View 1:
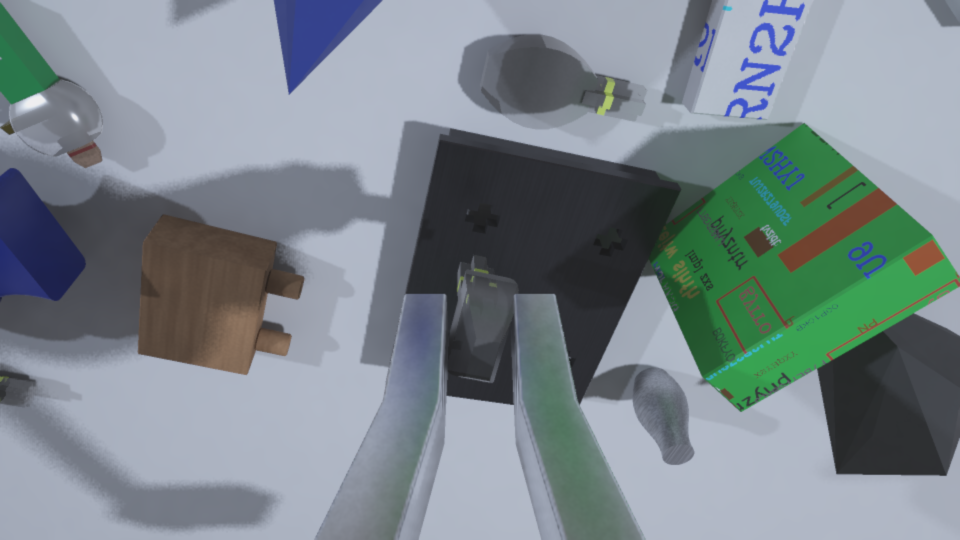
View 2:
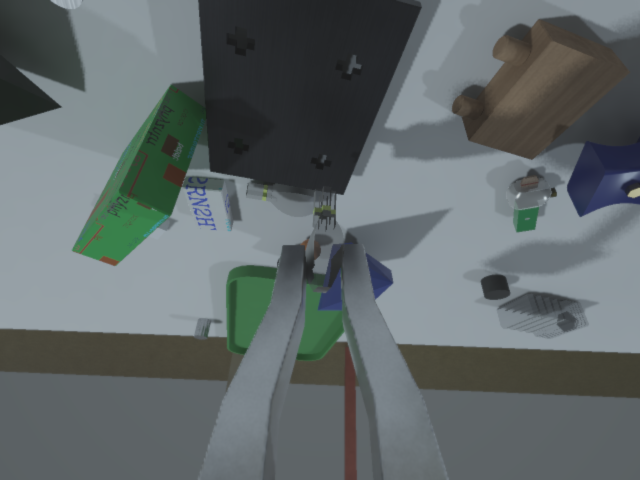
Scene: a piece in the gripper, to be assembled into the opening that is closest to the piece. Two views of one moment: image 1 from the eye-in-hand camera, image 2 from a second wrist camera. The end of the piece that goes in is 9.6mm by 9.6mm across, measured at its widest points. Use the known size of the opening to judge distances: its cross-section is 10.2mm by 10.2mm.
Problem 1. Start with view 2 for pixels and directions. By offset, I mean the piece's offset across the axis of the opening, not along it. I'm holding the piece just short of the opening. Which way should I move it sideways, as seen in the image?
Left.

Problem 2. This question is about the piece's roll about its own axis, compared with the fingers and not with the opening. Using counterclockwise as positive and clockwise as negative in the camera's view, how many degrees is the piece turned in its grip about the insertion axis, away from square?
-14°

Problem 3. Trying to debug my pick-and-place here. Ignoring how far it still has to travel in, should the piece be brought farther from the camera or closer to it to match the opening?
Farther

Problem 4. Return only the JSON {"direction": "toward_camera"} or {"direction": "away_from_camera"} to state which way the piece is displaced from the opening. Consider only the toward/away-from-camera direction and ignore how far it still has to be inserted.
{"direction": "toward_camera"}

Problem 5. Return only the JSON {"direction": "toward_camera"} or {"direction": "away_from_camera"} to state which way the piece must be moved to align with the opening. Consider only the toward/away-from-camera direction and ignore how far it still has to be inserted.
{"direction": "away_from_camera"}

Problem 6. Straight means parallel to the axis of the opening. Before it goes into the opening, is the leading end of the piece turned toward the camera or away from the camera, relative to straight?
toward

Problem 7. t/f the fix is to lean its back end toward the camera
true

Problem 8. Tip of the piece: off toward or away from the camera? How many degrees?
Toward, 11°
